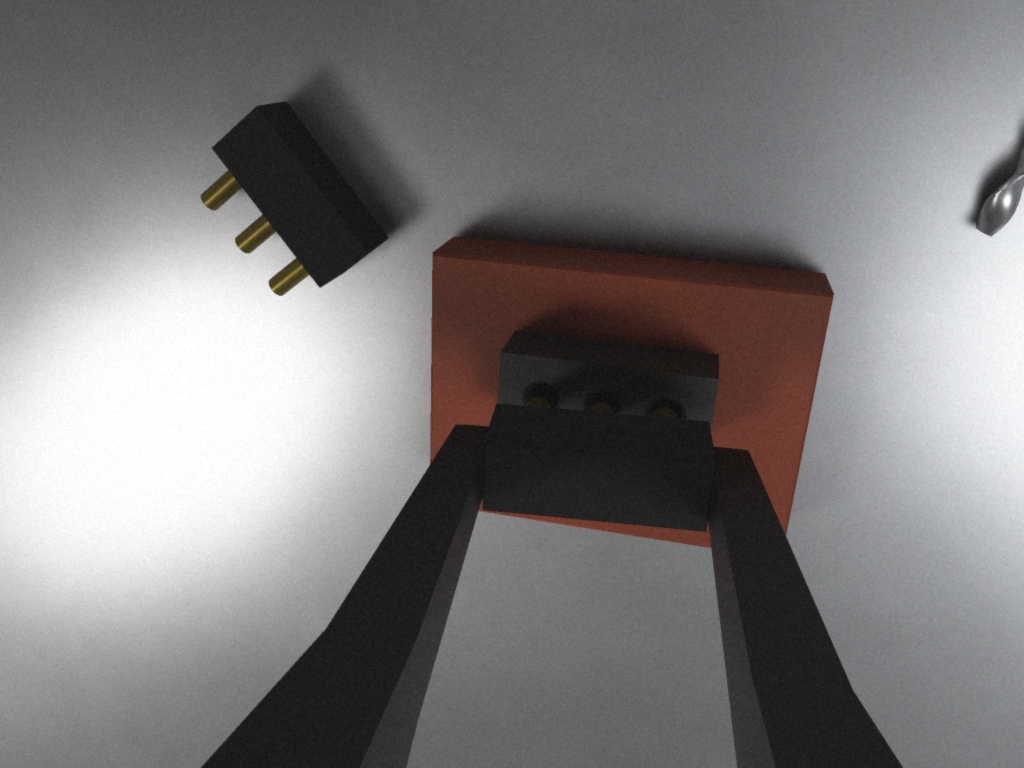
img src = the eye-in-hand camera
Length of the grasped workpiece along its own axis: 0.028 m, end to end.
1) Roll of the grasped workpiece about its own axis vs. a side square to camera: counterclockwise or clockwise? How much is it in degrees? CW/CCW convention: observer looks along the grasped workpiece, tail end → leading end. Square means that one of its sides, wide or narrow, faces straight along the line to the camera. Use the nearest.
clockwise, 0.5°
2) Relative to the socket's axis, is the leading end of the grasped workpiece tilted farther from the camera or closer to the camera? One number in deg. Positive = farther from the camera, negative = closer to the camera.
-0.7
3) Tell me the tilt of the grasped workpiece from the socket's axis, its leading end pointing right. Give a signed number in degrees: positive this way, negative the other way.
-5.9
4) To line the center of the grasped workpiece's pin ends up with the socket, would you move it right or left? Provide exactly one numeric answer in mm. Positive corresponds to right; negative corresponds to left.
0.0
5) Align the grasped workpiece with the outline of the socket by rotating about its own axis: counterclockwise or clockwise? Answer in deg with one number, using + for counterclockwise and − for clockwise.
-0.5
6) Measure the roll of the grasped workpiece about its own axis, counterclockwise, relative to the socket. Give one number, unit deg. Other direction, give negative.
0.5
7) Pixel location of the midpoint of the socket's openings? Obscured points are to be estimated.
(602, 407)
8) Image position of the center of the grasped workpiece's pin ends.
(601, 413)
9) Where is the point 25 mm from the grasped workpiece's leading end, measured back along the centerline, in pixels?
(596, 479)
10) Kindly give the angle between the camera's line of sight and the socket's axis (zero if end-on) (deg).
24.3°
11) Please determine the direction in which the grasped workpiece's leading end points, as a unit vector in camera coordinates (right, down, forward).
[0.13, -0.41, 0.90]
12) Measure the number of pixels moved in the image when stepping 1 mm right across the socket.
5.2
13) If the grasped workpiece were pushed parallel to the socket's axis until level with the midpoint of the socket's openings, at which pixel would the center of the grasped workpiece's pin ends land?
(602, 407)
